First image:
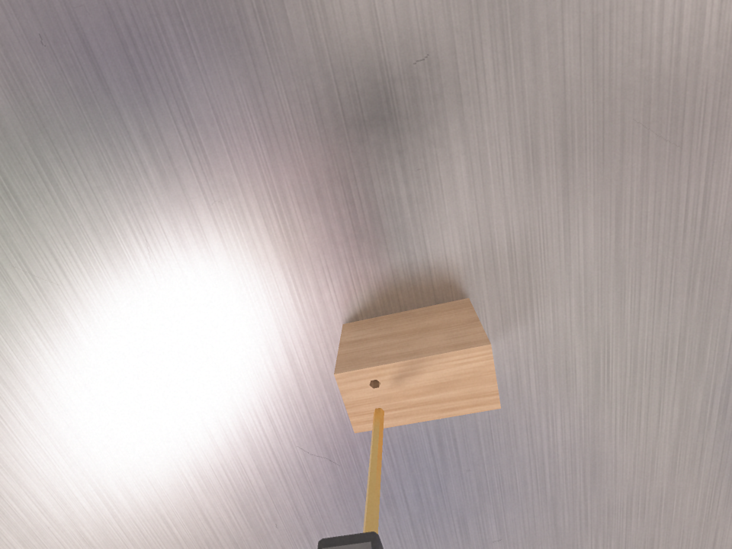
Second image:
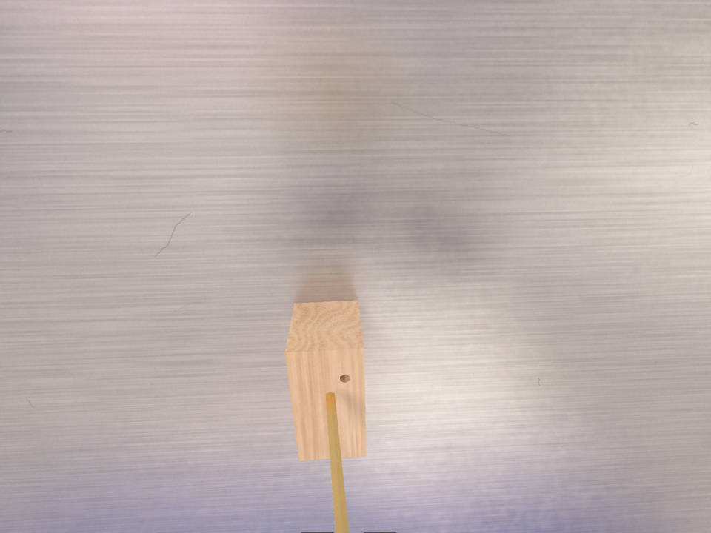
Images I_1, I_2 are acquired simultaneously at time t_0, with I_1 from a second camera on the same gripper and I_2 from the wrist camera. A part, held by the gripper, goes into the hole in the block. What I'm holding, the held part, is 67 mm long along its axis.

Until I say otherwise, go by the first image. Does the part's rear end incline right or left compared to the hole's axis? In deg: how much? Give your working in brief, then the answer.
Tip at (379, 411)
30 mm back along its center line: (373, 493)
If it were straight, that would be at (378, 499)
The difference has a component of 5.5 px left
At about 4.08 px/mm, that's 5.5 / 4.08 = 1.3 mm
Its rear end leans asin(1.3 / 30) = 2° that way, so its tip points right
Answer: Left, 2°

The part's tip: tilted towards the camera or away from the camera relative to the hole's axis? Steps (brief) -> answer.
Tip at (379, 411)
30 mm back along its center line: (373, 493)
If it were straight, that would be at (378, 499)
The difference has a component of 5.2 px towards the camera
At about 2.83 px/mm, that's 5.2 / 2.83 = 1.8 mm
Its rear end leans asin(1.8 / 30) = 3° that way, so its tip points away from the camera
Answer: Away

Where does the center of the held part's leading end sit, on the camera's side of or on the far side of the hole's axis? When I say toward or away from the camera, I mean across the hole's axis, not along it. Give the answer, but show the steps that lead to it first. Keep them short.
The first image: tip at (379, 411), hole at (374, 384)
The second image: tip at (330, 395), hole at (344, 378)
Let g be the gap along the axis, d the offset away from the first image's camera, and s the offset to the right in the first image
s ≈ 1.4 mm
In the first image it looks 8.4 mm out along the axis: 0.63 g + 0.78 d - 0.01 s = 8.4
In the second image it looks 5.0 mm out along the axis: 0.66 g - 0.18 d + 0.73 s = 5.0
Solving: g = 7.4 mm, d = 4.9 mm
Answer: Far side

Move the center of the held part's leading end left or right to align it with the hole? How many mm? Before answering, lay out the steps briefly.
Tip at (379, 411), hole at (374, 384)
Gap along the axis ≈ 7.3 mm
Pushed straight in, it lands at (379, 395)
Its miss has a component of 4.3 px right
Scale that way ≈ 3.0 px/mm
Offset = 4.3 / 3.0 = 1.4 mm
Answer: Left, 1.4 mm
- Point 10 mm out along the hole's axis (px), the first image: (374, 405)
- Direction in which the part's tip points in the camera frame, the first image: [0.08, -0.33, 0.94]
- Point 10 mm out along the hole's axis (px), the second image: (345, 400)
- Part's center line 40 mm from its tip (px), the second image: (340, 518)
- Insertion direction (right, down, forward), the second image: [-0.05, -0.41, 0.91]
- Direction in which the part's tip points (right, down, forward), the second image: [-0.12, -0.38, 0.92]
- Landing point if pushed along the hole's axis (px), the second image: (330, 379)

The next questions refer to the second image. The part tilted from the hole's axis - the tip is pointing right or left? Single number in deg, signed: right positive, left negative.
-4

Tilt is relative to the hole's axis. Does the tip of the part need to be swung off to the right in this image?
Yes.
